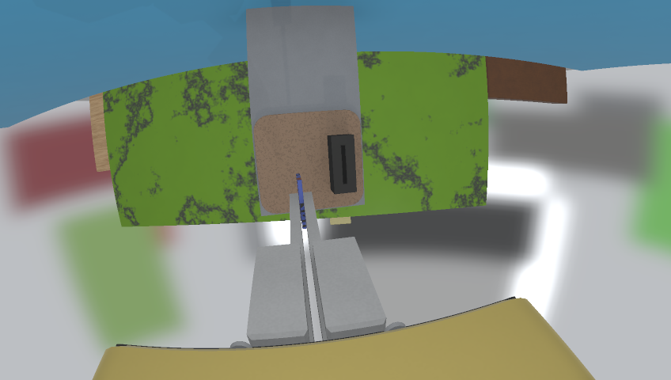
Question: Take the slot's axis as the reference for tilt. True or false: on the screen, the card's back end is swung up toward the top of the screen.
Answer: True

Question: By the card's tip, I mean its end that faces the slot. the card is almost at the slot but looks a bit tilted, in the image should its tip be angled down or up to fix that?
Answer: its tip should be angled up.

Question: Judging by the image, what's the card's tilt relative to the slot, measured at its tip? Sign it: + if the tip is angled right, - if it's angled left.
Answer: 3°

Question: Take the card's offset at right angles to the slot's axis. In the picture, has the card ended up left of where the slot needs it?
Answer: Yes

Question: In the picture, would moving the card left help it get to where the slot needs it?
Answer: No

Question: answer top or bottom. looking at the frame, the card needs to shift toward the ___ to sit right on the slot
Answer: top
